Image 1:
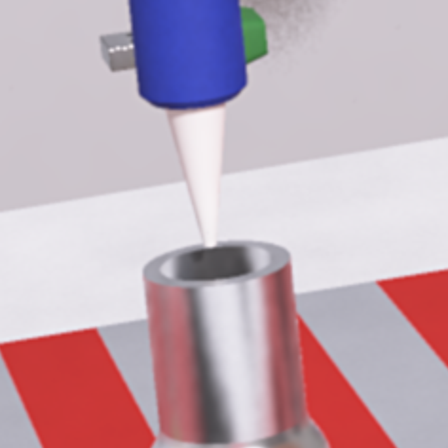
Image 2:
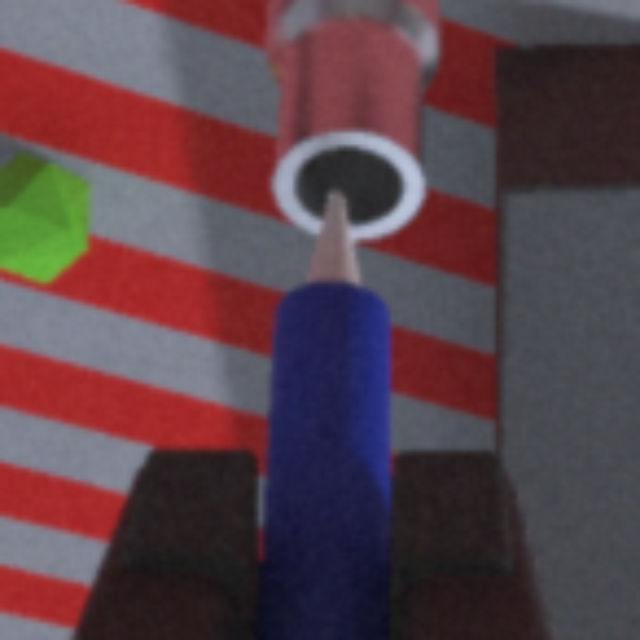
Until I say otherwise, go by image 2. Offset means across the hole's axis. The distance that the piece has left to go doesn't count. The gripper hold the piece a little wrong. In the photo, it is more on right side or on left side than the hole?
Left side
